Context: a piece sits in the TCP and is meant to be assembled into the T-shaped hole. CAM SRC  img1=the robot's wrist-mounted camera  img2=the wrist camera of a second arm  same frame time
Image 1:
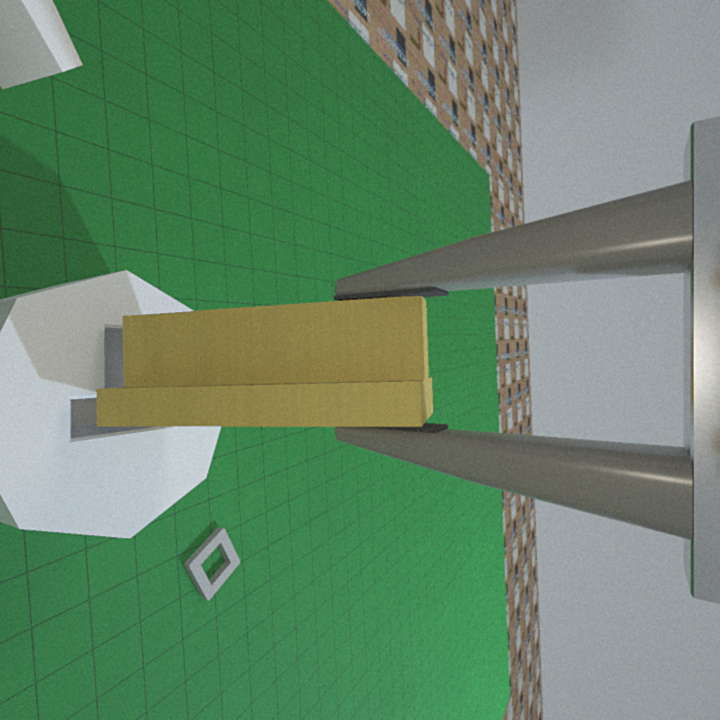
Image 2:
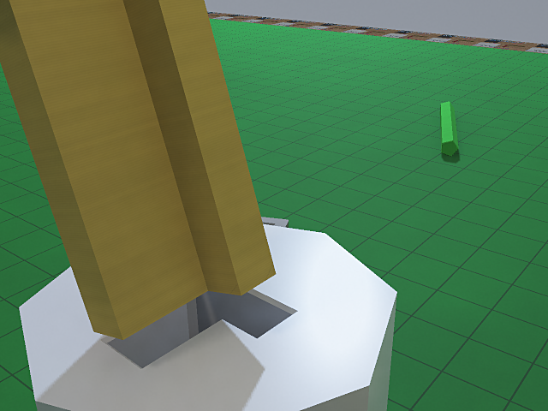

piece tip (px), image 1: [136, 368]
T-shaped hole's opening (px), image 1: [126, 379]
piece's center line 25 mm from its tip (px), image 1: [200, 366]
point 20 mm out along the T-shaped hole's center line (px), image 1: [161, 379]
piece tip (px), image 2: [172, 299]
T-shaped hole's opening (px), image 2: [186, 315]
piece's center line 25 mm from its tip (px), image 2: [140, 199]
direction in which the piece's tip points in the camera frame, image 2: [0.24, 0.94, 0.23]
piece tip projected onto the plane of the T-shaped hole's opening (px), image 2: [174, 323]
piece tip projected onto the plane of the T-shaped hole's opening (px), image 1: [125, 368]
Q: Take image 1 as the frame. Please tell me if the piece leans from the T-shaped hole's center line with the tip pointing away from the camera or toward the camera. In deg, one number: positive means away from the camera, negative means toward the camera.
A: -17
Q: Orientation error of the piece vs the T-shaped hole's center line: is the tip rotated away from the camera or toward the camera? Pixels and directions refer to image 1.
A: toward
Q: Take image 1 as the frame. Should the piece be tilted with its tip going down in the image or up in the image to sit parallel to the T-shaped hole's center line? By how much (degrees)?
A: 1° up
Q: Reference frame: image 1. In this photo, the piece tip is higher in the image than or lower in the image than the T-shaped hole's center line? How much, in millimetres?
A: 3.9 mm higher
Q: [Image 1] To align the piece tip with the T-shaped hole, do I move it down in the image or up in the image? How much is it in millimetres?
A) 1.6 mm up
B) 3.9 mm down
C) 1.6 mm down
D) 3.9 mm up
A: B
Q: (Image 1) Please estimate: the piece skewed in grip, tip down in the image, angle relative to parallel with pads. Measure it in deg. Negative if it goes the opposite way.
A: 2
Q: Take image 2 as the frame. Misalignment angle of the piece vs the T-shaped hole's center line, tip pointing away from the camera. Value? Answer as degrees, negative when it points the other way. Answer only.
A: -14
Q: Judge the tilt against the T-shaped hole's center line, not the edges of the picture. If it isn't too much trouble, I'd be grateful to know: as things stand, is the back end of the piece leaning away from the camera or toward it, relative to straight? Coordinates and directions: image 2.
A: Away
